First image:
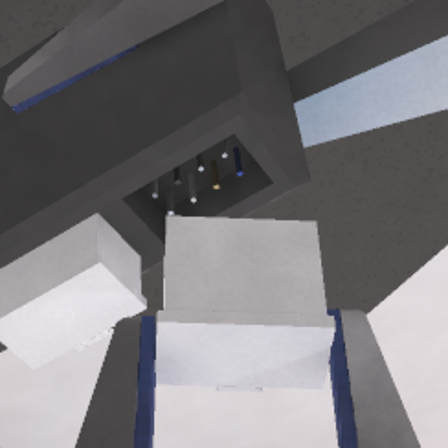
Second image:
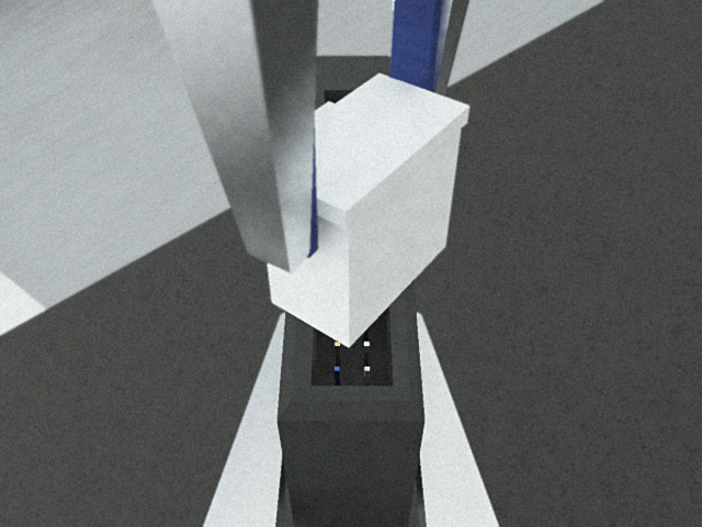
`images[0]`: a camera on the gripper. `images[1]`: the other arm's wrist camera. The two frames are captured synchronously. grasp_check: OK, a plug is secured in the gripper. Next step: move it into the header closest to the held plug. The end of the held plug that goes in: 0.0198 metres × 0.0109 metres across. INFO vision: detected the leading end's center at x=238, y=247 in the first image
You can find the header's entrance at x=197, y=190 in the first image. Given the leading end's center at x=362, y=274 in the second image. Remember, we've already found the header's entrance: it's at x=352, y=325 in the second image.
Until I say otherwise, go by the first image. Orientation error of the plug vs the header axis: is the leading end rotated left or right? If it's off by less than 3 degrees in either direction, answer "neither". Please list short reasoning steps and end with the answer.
Leading end at x=238, y=247
10 mm back along its center line: x=240, y=300
If it were straight, that would be at x=245, y=297
The difference has a component of 5.1 px left
At about 7.78 px/mm, that's 5.1 / 7.78 = 0.7 mm
Its tail end leans asin(0.7 / 10) = 4° that way, so its leading end points right
=> Right
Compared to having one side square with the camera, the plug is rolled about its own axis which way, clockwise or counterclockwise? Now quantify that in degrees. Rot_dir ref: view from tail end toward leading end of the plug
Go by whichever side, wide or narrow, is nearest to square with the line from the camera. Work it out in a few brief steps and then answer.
Across its leading end, its midline runs from x=165, y=244 to x=311, y=249
Square to the camera, that would run from x=165, y=250 to x=311, y=244
So it's rolled about 6° clockwise
=> 6 degrees clockwise
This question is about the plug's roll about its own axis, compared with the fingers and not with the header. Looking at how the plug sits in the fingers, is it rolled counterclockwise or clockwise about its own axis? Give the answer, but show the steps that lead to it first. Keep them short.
Across its leading end, its midline runs from x=165, y=244 to x=311, y=249
Square in the fingers, that would run from x=165, y=250 to x=311, y=244
So it's rolled about 6° clockwise
=> Clockwise
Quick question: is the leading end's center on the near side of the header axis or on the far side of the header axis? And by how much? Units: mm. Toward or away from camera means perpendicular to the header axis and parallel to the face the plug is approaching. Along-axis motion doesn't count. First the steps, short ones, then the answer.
The first image: leading end at x=238, y=247, header at x=197, y=190
The second image: leading end at x=362, y=274, header at x=352, y=325
Let g be the gap along the axis, d the offset away from the first image's camera, and s the offset to the right in the first image
s ≈ 4.8 mm
In the first image it looks 8.1 mm out along the axis: 0.61 g + 0.79 d - 0.02 s = 8.1
In the second image it looks 1.2 mm across the axis (right is positive): -0.88 d - 0.47 s = 1.2
Solving: g = 18.5 mm, d = -3.9 mm
=> 3.9 mm to the near side
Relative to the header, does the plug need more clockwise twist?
No.
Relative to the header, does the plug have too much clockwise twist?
Yes.
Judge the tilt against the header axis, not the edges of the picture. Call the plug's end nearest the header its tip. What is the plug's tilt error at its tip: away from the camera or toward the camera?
The tip is off by 2° toward the camera.
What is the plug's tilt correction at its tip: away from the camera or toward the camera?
The tip needs 2° away from the camera.
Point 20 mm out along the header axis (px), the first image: x=207, y=280
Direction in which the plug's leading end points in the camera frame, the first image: [-0.03, -0.68, 0.73]
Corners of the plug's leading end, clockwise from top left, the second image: x=272, y=304, x=373, y=213, x=445, y=248, x=349, y=349
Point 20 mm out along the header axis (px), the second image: x=352, y=228
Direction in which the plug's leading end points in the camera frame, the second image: [0.00, 0.72, 0.70]
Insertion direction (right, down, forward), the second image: [0.00, 0.66, 0.75]
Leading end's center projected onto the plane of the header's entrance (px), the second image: x=360, y=361
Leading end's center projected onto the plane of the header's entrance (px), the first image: x=227, y=166
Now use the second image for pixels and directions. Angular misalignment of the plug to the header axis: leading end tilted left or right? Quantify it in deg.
0 degrees
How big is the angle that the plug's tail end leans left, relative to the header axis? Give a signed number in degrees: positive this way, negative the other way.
0
